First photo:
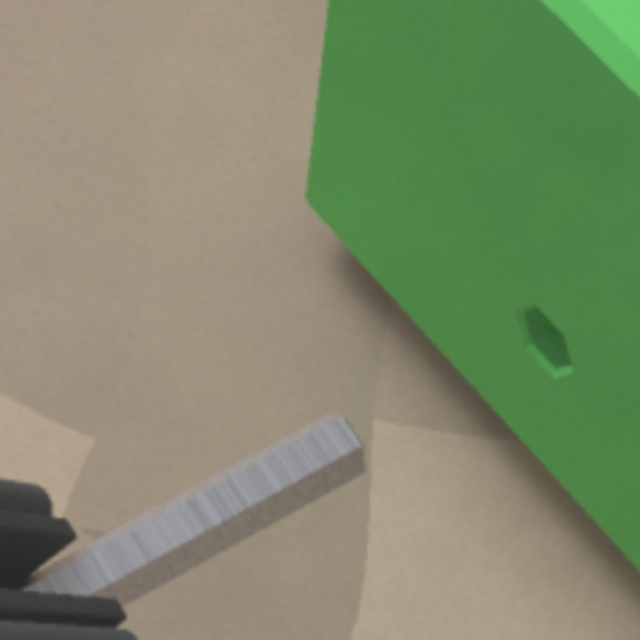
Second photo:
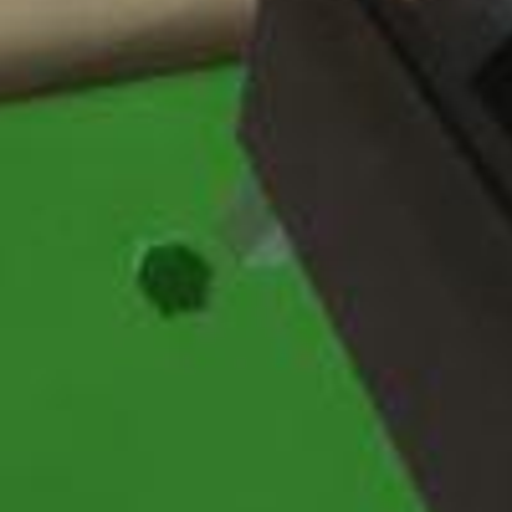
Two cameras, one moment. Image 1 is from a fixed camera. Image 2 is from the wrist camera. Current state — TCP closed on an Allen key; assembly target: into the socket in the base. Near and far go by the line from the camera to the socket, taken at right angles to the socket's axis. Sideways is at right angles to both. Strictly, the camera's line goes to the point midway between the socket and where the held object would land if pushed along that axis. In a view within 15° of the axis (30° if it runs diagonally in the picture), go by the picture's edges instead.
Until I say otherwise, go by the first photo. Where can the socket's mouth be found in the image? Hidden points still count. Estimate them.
(544, 341)
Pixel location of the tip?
(348, 441)
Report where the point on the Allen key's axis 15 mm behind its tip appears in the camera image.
(213, 516)
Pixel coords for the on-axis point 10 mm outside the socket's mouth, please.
(463, 392)
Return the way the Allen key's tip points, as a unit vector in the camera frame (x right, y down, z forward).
[0.83, -0.37, 0.41]
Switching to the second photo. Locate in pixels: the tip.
(252, 233)
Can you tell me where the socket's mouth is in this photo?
(175, 276)
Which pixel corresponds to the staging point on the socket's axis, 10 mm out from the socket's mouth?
(197, 239)
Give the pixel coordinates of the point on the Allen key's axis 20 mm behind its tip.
(332, 144)
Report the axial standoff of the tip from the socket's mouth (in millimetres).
24.2
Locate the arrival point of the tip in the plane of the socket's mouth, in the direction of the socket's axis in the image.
(191, 322)
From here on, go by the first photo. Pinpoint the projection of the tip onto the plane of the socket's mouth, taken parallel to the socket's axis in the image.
(549, 315)
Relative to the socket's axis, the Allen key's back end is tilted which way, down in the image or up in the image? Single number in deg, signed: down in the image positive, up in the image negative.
-3
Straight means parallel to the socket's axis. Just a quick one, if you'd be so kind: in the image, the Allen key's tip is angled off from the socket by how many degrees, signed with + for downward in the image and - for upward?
+3°
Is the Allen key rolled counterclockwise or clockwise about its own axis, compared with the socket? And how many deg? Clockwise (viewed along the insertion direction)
9° clockwise
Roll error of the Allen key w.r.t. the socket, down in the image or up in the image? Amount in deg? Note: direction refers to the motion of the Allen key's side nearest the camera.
9° down
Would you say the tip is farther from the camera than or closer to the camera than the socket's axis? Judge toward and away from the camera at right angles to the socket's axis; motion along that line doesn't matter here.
Closer
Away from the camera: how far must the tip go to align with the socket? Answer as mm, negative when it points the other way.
+4.0
